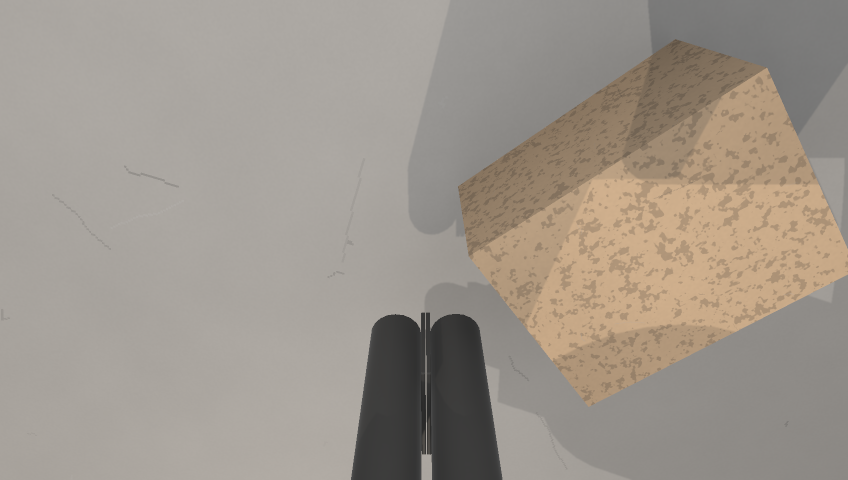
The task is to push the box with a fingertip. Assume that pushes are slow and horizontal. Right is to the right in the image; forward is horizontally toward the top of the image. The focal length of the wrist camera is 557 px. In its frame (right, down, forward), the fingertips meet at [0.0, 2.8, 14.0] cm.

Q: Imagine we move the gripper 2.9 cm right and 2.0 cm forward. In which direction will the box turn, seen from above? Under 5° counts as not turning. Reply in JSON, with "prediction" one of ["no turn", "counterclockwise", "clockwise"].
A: {"prediction": "no turn"}
